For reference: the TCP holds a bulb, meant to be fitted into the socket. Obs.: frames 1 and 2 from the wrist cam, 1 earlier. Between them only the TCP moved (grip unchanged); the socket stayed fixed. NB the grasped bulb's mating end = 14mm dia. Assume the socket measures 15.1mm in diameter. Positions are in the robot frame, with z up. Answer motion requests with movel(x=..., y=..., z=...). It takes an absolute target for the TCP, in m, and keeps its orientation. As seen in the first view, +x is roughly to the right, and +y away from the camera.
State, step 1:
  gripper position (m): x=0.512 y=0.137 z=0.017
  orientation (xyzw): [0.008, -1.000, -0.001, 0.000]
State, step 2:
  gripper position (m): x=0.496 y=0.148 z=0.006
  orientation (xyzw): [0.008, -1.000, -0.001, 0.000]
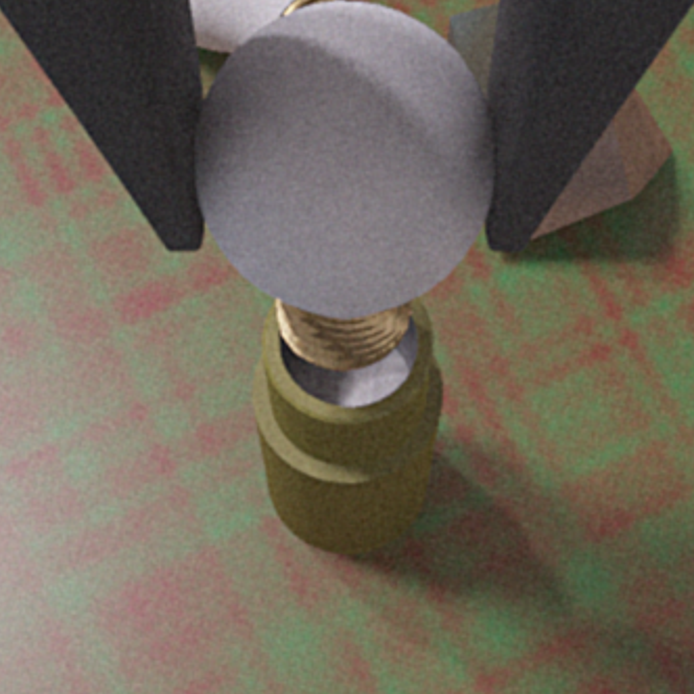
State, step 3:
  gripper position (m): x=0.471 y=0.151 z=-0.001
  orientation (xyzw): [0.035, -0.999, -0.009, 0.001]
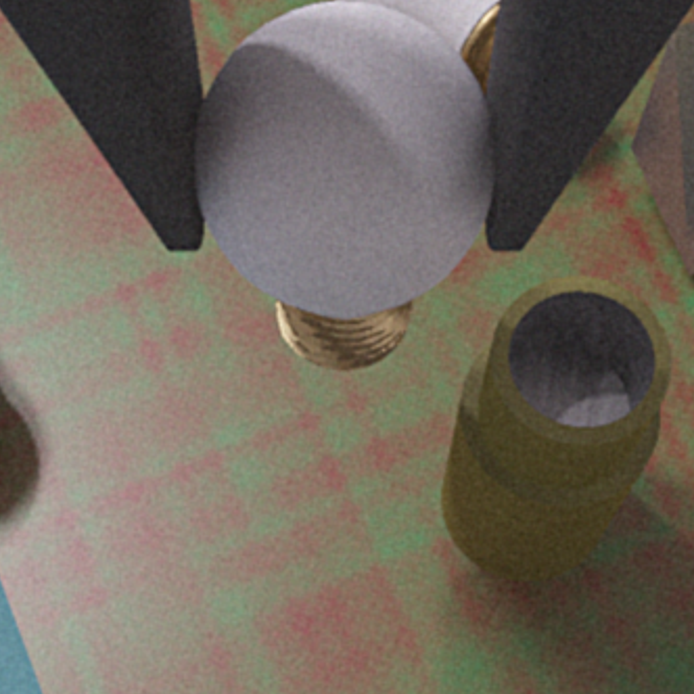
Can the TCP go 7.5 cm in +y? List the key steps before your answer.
Now at x=0.471 y=0.151 z=-0.001
Move by x=0.000 y=0.075 z=0.000
x: 0.471 + 0.000 = 0.471
y: 0.151 + 0.075 = 0.226
z: -0.001 + 0.000 = -0.001
=> movel(x=0.471, y=0.226, z=-0.001)

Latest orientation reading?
[0.035, -0.999, -0.009, 0.001]
